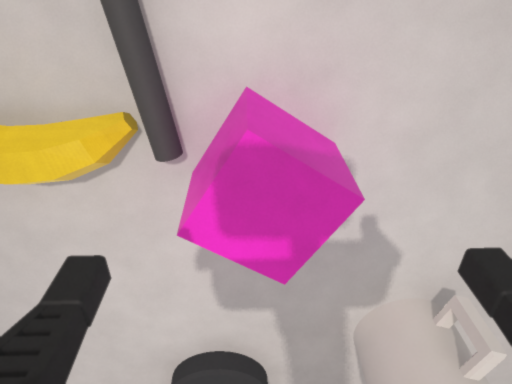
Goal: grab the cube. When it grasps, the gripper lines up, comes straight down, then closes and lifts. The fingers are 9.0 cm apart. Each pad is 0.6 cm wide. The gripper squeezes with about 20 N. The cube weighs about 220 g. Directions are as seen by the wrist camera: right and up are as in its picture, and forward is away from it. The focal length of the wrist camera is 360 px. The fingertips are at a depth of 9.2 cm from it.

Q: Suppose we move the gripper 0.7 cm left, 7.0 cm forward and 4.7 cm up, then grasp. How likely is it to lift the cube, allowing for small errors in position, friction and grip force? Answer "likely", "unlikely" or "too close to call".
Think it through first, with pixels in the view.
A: Open fingertips: [157, 129] and [357, 127]
Their height above the table: 4.5 cm
Way in: clear.
The fingers overlap it by 1.8 cm from their tips.
They meet a corner or a slope.
That's too steep for friction to hold.
Answer: unlikely

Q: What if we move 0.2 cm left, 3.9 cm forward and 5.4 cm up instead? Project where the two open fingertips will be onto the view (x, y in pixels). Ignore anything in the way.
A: [148, 94] and [394, 92]

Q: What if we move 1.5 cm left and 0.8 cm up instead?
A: [50, 237] and [403, 230]

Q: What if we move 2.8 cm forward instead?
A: [143, 249] and [413, 244]

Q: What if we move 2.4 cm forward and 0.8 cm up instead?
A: [140, 226] and [418, 221]

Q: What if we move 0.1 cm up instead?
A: [109, 261] and [460, 254]

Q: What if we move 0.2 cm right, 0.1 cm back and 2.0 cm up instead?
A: [116, 189] and [470, 184]
